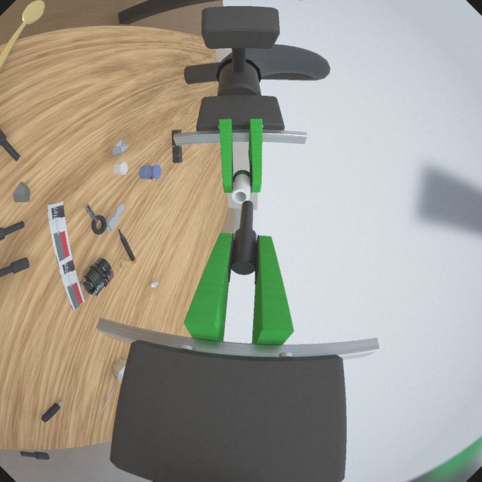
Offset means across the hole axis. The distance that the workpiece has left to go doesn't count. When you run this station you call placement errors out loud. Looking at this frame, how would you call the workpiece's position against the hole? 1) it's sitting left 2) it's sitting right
2

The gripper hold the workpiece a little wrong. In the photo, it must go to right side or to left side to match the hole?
Left side

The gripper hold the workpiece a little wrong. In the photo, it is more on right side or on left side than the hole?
Right side

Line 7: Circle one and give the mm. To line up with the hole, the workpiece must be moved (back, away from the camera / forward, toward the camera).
Back, away from the camera, 2.3 mm

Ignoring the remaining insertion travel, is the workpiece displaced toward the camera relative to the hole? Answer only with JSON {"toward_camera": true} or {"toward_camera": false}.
{"toward_camera": true}

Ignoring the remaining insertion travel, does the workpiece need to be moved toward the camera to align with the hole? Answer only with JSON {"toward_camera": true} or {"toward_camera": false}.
{"toward_camera": false}
